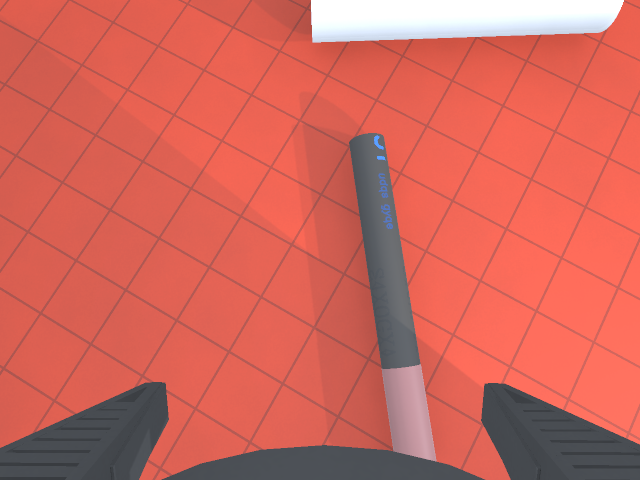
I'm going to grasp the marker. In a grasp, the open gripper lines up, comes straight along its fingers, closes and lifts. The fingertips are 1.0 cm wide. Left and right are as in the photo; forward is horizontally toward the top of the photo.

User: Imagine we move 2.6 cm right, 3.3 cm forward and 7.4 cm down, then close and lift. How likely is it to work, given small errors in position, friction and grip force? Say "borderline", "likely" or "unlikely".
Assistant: unlikely

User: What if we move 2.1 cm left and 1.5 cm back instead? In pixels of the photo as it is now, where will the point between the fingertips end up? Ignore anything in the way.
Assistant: (228, 473)

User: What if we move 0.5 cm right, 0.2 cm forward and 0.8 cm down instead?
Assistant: (343, 386)

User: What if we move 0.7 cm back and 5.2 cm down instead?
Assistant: (324, 402)

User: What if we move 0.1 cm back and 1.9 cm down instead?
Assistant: (324, 393)

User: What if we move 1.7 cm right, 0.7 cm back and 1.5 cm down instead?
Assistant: (390, 420)

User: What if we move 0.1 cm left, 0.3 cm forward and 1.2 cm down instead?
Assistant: (319, 380)

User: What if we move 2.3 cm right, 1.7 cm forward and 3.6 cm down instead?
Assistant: (399, 326)

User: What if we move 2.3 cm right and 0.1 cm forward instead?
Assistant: (427, 397)
